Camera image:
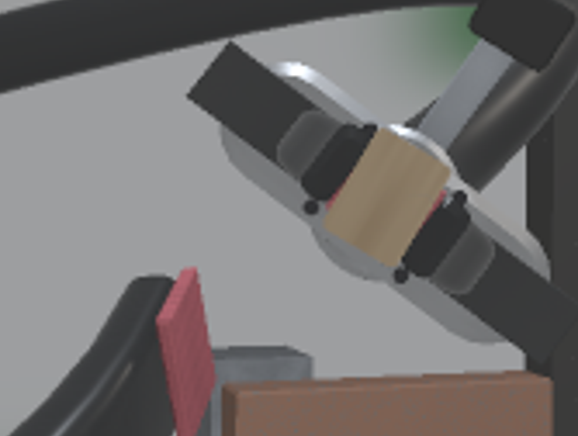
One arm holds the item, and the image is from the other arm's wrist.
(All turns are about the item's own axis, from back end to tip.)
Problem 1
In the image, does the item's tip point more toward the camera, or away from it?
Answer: toward
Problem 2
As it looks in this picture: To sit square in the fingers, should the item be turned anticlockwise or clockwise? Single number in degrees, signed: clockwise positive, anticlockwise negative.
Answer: +6
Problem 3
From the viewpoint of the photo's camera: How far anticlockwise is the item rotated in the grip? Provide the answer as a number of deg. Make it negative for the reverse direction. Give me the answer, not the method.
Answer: +6
